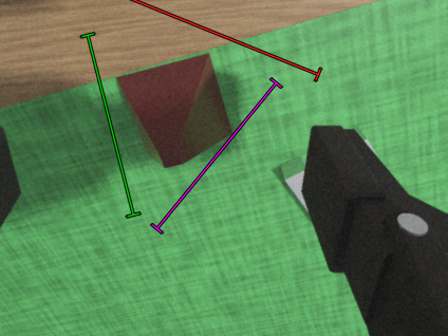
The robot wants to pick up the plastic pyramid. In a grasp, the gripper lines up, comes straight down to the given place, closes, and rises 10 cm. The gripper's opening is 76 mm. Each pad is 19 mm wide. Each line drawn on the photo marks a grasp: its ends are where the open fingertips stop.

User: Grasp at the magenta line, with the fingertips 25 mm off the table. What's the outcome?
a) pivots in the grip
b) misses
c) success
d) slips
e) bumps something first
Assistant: d
